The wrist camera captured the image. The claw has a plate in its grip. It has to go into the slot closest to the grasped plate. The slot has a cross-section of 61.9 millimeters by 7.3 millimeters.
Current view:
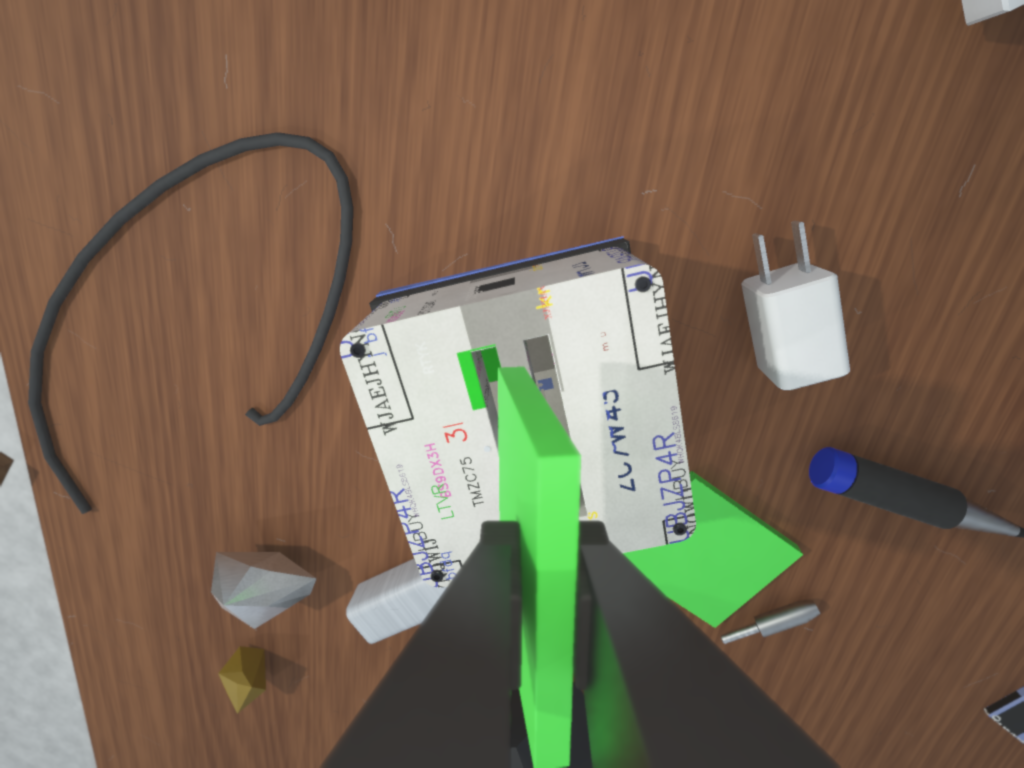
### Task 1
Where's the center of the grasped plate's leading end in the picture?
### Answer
[511, 480]
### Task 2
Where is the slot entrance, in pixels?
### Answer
[508, 444]
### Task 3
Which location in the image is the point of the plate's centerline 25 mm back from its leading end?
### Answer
[527, 532]
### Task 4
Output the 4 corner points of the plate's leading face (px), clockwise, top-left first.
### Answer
[497, 367], [524, 366], [523, 580], [499, 582]
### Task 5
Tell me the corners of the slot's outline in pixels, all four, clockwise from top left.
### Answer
[471, 352], [495, 346], [541, 525], [519, 529]
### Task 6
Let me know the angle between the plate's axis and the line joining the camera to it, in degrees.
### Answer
28
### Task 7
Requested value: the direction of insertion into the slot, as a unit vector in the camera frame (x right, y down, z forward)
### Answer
[0.00, -0.35, 0.94]
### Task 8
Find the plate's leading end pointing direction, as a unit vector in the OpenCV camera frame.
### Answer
[-0.14, -0.28, 0.95]
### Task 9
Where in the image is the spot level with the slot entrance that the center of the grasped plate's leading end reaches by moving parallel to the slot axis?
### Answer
[511, 437]
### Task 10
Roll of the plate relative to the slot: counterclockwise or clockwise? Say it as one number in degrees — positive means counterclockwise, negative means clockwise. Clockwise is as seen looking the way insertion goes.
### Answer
-13
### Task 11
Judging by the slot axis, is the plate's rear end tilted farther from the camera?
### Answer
no
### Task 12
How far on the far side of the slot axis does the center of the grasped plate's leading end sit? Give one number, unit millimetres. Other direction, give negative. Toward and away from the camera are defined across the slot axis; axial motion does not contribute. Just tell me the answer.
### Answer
-2.4
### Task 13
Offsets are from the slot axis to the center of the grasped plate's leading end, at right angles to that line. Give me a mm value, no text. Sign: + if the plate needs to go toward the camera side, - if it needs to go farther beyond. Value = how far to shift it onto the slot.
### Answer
-2.4
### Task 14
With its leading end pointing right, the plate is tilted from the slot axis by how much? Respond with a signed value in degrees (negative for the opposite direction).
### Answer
-8
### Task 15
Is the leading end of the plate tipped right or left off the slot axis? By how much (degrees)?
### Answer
8° left
